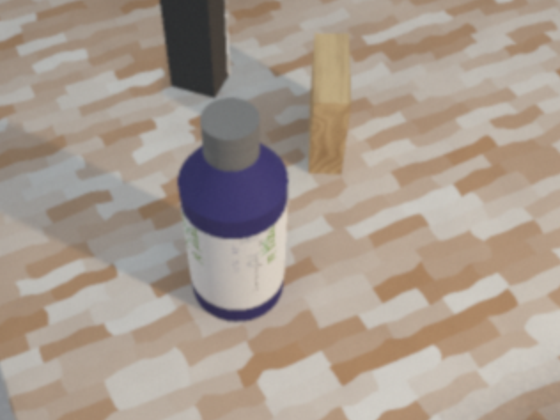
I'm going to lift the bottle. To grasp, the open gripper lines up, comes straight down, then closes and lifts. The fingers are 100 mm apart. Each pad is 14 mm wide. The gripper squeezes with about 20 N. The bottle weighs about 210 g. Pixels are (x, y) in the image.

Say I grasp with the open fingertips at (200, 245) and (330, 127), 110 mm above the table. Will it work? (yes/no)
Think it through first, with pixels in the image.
Way in: clear.
The fingers overlap it by 7 mm from their tips.
They meet a corner or a slope.
That's too steep for friction to hold.
Answer: no
